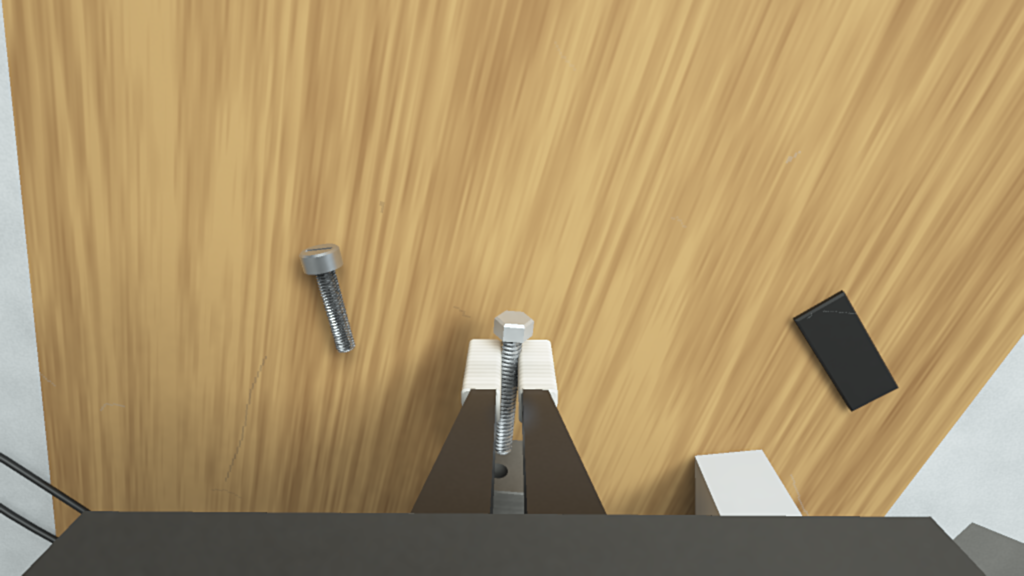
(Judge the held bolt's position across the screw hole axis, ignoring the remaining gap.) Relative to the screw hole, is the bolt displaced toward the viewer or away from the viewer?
Toward the viewer
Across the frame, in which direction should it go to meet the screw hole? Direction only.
left
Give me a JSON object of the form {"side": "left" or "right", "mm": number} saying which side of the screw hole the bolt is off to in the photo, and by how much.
{"side": "right", "mm": 0.7}
